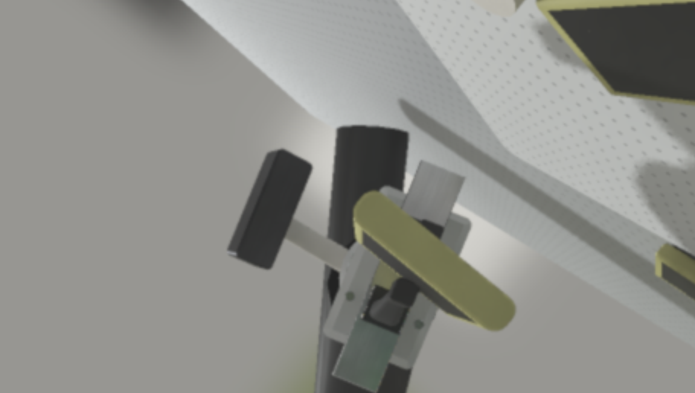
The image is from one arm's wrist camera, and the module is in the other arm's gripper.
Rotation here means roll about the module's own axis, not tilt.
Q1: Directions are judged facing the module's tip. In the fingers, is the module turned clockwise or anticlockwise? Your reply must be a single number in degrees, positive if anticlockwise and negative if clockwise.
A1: -17

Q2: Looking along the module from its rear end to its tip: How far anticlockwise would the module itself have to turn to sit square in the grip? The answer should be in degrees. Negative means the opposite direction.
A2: -17

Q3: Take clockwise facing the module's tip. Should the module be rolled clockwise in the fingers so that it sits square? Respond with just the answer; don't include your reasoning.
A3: no

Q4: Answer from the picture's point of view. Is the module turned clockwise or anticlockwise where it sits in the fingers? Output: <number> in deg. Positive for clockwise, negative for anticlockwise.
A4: 17
